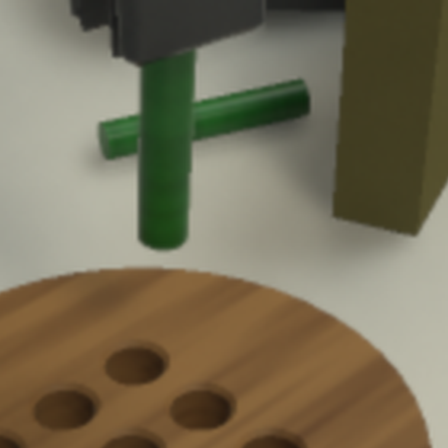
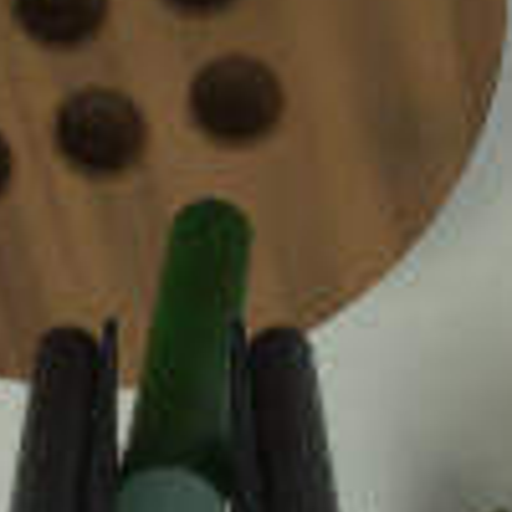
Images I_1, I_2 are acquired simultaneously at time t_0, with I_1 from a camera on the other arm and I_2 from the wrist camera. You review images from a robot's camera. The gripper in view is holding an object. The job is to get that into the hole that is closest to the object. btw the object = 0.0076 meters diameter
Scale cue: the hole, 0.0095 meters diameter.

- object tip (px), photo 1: (162, 235)
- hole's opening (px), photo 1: (134, 362)
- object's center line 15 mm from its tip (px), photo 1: (165, 149)
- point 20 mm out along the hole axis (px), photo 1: (130, 258)
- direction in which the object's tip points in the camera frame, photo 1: [-0.01, 0.69, 0.72]
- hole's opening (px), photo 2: (237, 100)
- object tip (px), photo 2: (211, 236)
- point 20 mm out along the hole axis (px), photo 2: (235, 176)
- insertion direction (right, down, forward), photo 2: [0.04, -0.40, 0.91]
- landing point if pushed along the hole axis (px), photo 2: (216, 139)
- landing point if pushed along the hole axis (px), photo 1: (164, 361)
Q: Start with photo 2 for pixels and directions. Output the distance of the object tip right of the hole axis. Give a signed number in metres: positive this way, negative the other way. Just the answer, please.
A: -0.0021
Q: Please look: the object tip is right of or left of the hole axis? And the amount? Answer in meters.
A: 0.0021 m left
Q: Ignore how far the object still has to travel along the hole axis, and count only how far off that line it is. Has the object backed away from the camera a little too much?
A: Yes
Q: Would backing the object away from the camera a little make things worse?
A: Yes
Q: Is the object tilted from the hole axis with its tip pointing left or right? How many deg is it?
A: 2° right
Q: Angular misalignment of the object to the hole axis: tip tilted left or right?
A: right
